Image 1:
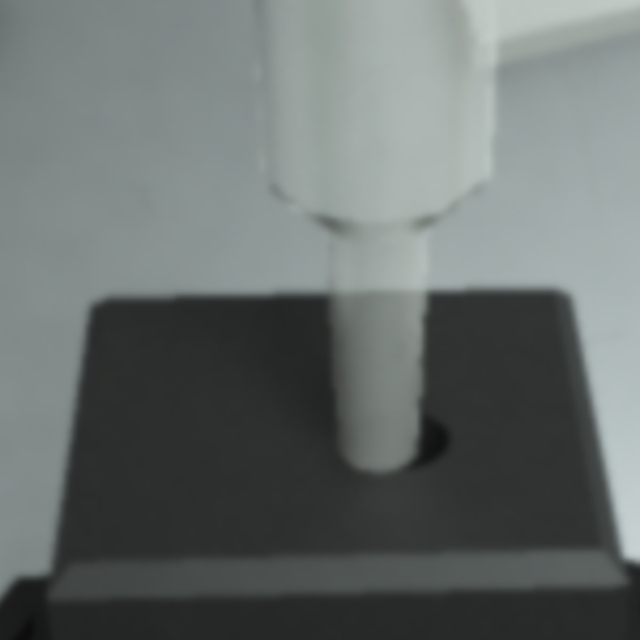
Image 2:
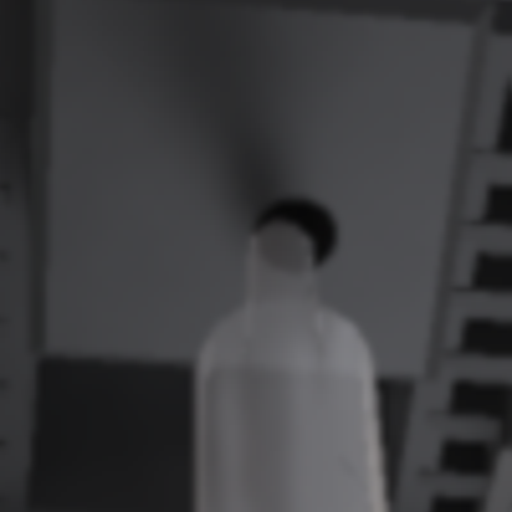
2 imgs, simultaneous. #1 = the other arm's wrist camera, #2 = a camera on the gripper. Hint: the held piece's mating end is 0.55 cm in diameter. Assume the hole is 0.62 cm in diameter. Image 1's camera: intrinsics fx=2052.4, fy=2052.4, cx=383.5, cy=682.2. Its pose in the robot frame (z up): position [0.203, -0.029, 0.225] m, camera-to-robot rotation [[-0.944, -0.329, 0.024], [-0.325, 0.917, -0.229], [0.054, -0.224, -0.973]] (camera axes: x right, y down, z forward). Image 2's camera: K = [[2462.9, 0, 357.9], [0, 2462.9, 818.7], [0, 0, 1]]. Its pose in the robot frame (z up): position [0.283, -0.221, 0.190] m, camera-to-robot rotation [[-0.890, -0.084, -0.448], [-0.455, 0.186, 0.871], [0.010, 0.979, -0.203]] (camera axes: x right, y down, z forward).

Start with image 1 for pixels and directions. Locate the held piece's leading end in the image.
[378, 449]
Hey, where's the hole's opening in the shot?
[396, 439]
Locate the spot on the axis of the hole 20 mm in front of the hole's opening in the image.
[396, 118]
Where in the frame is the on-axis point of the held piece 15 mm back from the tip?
[376, 213]
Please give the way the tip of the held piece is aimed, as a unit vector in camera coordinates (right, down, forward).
[0.00, 0.76, 0.65]
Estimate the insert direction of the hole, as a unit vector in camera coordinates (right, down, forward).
[0.01, 0.76, 0.65]
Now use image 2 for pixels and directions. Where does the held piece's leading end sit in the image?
[279, 249]
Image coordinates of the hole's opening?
[296, 235]
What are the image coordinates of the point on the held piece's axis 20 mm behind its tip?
[285, 395]
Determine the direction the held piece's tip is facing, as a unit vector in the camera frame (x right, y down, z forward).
[-0.04, -0.66, 0.75]
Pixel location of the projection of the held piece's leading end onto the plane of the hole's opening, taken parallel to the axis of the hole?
[279, 248]
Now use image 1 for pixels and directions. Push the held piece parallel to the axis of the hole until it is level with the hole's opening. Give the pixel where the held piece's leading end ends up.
[378, 451]
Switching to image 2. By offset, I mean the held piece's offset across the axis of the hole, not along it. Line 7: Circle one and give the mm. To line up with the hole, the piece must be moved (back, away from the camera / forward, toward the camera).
Forward, toward the camera, 1.0 mm
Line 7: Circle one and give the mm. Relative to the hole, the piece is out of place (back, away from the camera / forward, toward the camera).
Back, away from the camera, 1.0 mm
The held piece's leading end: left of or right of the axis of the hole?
Left
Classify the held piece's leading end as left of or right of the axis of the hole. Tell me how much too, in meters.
0.0013 m left
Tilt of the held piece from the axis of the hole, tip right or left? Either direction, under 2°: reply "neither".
neither
